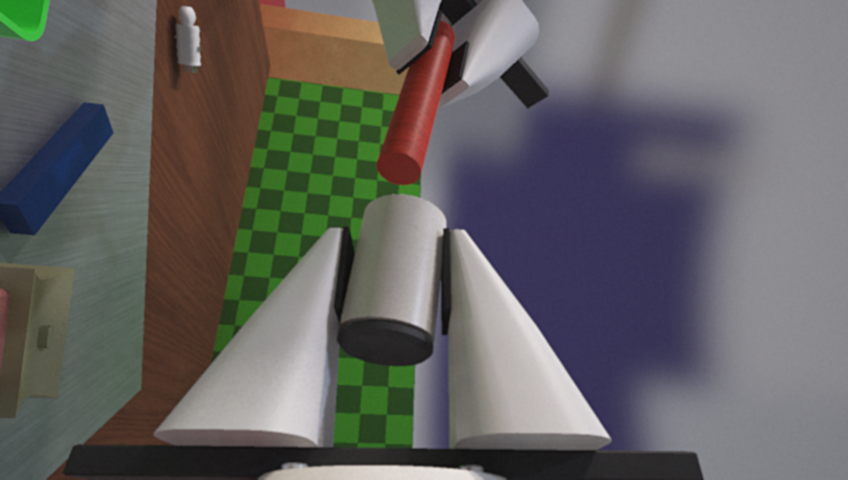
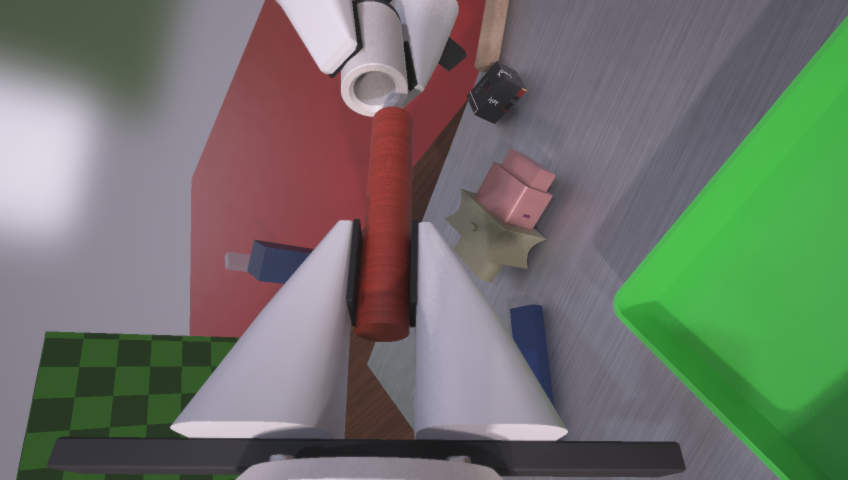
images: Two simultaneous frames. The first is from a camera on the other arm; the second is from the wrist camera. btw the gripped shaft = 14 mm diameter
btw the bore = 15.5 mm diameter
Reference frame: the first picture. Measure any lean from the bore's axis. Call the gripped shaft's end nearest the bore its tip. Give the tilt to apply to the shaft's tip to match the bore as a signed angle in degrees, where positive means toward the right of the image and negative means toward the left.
+4.4°

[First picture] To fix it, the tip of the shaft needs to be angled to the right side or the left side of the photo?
It needs to be angled to the right side.

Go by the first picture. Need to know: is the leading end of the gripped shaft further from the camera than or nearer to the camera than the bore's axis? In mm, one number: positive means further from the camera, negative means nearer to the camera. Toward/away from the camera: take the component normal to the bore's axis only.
-3

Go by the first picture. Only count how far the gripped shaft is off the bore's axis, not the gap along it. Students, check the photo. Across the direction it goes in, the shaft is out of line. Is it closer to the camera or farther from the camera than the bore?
Closer

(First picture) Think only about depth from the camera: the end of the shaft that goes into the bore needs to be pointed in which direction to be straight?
Away from the camera

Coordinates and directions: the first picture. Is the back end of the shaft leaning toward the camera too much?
No
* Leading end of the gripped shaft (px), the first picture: (398, 169)
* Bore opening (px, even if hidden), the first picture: (405, 219)
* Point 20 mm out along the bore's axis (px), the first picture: (413, 168)
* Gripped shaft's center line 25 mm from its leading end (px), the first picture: (413, 117)
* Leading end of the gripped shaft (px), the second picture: (393, 122)
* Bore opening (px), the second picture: (374, 92)
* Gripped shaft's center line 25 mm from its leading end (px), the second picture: (390, 178)
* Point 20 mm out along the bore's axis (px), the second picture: (377, 132)
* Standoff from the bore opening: 16 mm
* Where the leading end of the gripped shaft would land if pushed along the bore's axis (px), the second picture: (390, 91)
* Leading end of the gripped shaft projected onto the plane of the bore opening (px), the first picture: (391, 210)
